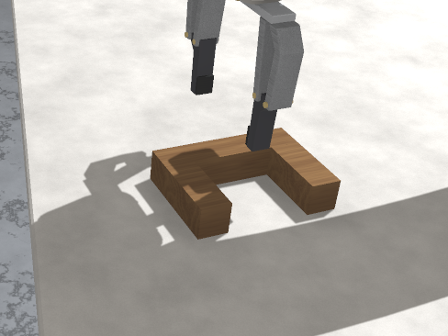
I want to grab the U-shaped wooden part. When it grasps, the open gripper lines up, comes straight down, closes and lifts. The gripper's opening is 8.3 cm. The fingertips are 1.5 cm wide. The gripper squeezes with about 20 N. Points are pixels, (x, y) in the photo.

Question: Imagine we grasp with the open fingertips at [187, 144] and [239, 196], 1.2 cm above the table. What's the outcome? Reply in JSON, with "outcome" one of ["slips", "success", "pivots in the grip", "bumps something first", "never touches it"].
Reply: {"outcome": "success"}
